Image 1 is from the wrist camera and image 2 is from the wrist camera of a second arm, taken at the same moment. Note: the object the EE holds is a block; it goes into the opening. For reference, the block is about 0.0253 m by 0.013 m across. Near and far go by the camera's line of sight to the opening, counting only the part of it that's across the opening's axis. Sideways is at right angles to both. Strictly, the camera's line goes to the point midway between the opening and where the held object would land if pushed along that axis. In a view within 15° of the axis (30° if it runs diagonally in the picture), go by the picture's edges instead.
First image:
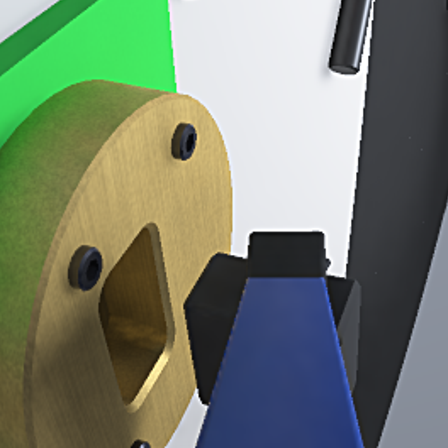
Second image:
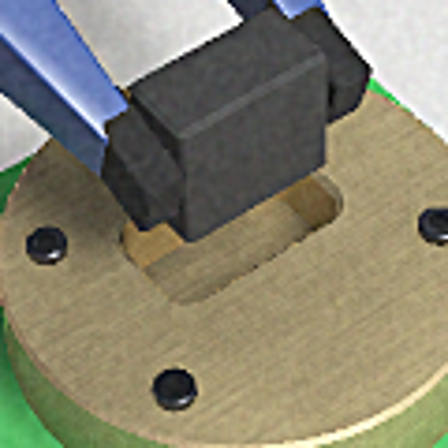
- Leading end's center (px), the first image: (205, 330)
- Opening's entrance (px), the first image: (141, 322)
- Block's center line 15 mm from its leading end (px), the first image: (297, 352)
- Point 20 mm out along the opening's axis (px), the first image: (261, 353)
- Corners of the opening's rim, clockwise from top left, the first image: (153, 219), (175, 342), (131, 415), (98, 294)
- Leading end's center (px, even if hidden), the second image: (233, 180)
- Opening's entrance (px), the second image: (228, 217)
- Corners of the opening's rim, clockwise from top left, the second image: (108, 228), (272, 134), (347, 205), (180, 306)
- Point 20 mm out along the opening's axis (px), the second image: (223, 123)
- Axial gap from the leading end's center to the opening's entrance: 10 mm
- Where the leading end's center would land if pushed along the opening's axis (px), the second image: (235, 226)
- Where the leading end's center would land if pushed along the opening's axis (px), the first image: (147, 314)

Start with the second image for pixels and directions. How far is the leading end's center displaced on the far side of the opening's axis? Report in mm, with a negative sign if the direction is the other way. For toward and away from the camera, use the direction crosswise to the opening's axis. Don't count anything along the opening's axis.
-2

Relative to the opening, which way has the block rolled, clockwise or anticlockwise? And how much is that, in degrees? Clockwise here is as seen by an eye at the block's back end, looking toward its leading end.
0°

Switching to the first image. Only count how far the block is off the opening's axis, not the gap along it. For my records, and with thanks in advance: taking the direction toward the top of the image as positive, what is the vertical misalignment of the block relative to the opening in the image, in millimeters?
+2 mm

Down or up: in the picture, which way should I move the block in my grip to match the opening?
down
